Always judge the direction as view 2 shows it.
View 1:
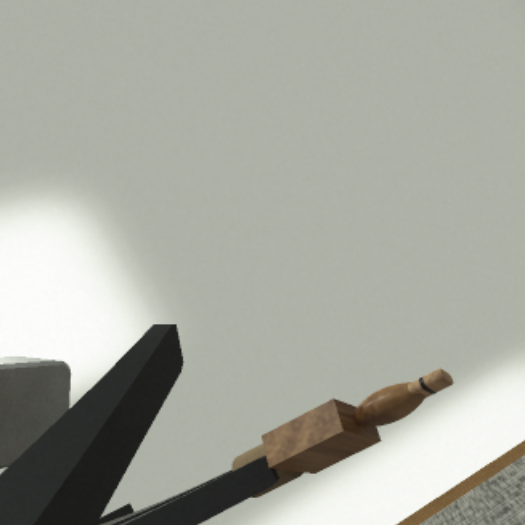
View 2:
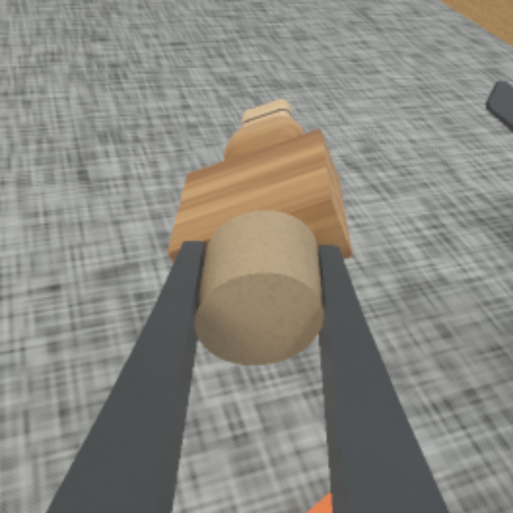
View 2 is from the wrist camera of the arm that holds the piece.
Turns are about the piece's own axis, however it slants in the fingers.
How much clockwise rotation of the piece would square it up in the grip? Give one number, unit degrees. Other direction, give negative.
23
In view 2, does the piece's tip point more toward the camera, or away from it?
Away
